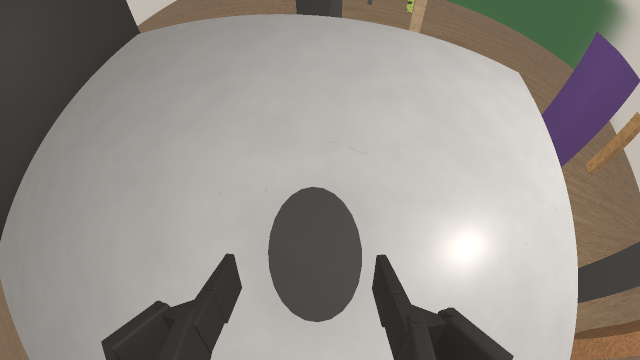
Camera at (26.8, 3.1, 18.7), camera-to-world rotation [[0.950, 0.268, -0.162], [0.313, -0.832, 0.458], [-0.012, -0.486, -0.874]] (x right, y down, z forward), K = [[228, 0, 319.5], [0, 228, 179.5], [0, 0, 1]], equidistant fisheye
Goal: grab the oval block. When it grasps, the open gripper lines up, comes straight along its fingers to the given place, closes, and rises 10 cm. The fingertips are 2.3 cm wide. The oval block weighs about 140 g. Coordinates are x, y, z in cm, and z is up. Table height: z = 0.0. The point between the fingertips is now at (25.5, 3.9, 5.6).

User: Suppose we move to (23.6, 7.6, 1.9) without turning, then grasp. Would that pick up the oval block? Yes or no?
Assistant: No

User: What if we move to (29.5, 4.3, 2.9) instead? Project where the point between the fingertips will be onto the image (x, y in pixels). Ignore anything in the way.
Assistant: (366, 289)

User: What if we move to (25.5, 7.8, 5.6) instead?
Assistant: (325, 214)

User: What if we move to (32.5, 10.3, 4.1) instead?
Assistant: (427, 216)

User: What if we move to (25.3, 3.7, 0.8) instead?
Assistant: (306, 283)
